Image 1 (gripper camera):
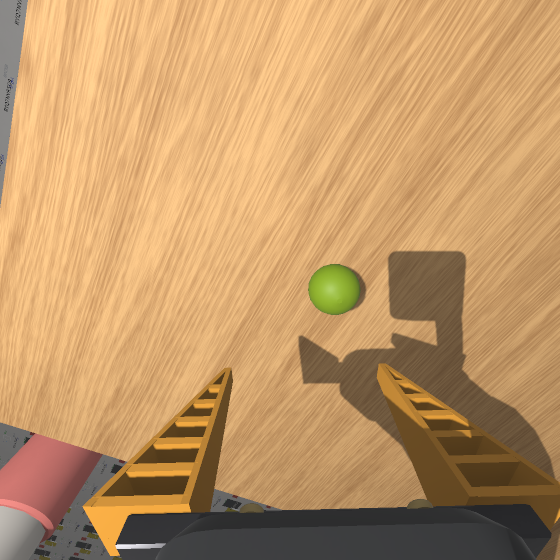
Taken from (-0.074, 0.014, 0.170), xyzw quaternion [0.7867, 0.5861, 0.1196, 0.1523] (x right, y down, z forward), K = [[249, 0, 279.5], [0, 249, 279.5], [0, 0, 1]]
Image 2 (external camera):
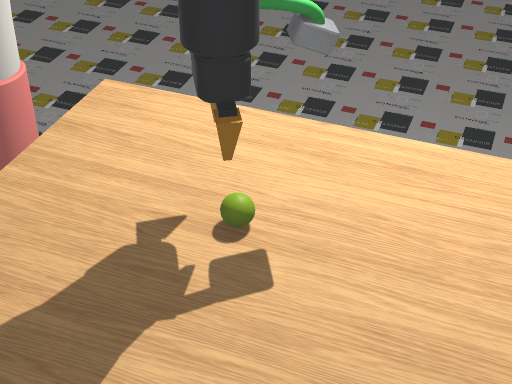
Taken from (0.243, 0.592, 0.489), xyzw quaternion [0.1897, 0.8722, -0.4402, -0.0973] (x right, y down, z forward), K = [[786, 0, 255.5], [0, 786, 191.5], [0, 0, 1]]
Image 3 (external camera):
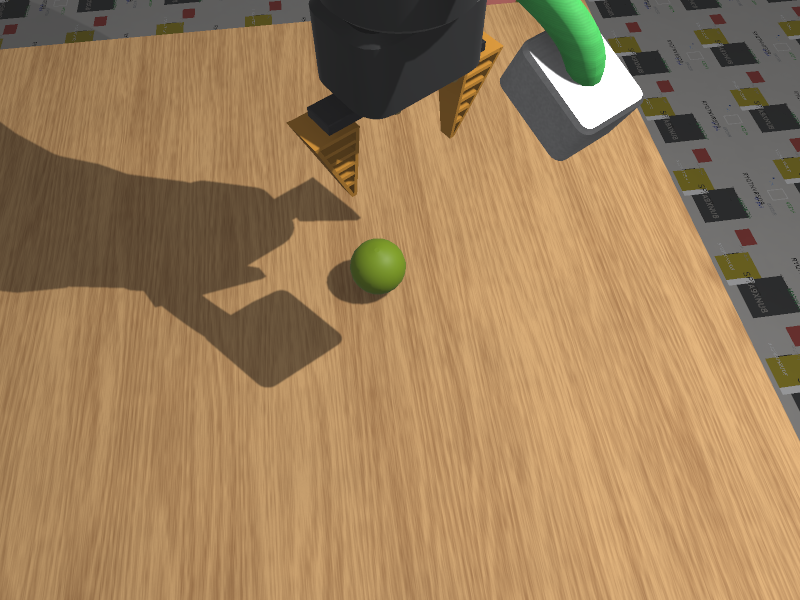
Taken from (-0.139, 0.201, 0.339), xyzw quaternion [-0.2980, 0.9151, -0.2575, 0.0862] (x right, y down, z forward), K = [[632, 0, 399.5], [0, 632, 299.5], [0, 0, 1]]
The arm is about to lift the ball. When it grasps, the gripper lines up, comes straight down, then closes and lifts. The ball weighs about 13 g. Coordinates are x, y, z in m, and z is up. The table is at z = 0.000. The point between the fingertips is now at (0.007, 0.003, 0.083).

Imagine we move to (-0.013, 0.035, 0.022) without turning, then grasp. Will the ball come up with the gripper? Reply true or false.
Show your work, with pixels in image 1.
Open fingertips: (284, 268) and (387, 266)
Their height above the table: 0.022 m
Way in: clear.
The fingers overlap it by 0.006 m from their tips.
They only catch its edge, so the first finger pushes it aside.
Answer: false

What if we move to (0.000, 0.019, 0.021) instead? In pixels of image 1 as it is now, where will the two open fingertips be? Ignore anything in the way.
(267, 293) and (365, 290)

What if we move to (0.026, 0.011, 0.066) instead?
(265, 374) and (386, 371)
